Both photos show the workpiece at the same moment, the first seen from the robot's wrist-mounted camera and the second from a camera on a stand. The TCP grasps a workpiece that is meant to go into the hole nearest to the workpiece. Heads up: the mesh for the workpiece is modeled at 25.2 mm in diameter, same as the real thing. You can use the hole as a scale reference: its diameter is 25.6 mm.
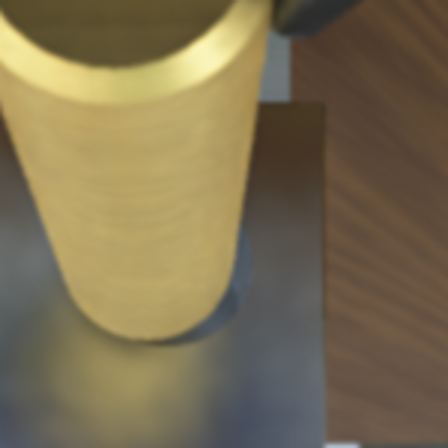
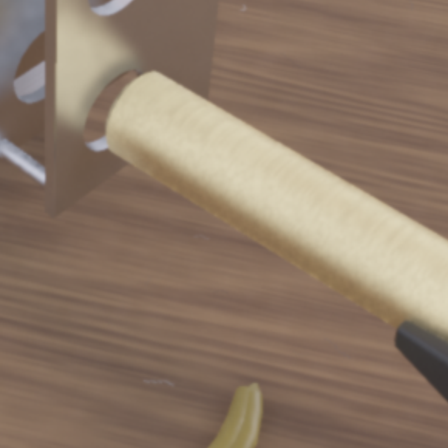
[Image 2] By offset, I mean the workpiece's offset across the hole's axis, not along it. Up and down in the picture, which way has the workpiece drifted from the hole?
Up
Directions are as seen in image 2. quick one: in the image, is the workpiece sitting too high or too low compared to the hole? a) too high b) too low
a
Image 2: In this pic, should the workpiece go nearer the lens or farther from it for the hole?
Nearer
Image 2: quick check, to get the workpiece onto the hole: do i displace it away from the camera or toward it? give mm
toward the camera, 2 mm
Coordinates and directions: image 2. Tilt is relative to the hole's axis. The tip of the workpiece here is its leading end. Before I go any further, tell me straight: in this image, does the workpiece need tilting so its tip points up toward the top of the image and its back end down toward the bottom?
Yes
